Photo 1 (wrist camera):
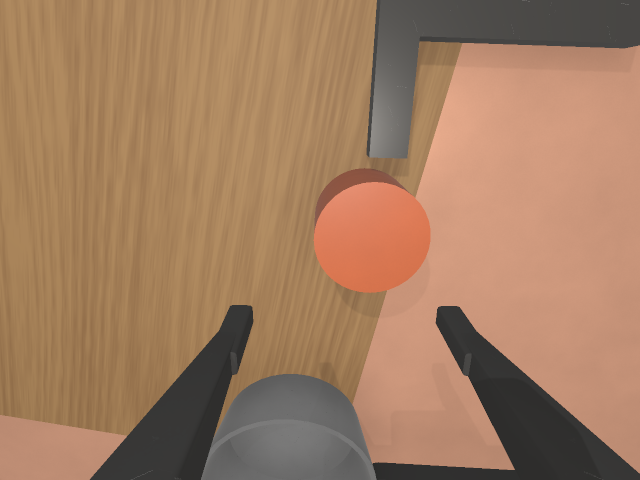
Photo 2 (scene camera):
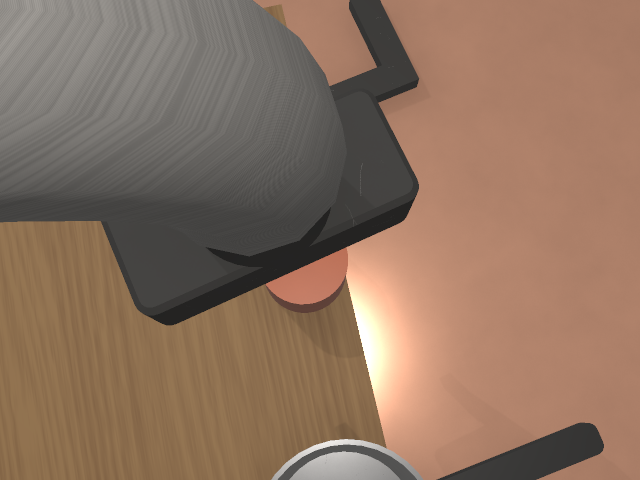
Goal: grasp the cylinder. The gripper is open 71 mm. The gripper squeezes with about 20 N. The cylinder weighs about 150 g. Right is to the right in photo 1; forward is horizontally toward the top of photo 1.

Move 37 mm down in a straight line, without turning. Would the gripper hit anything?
No
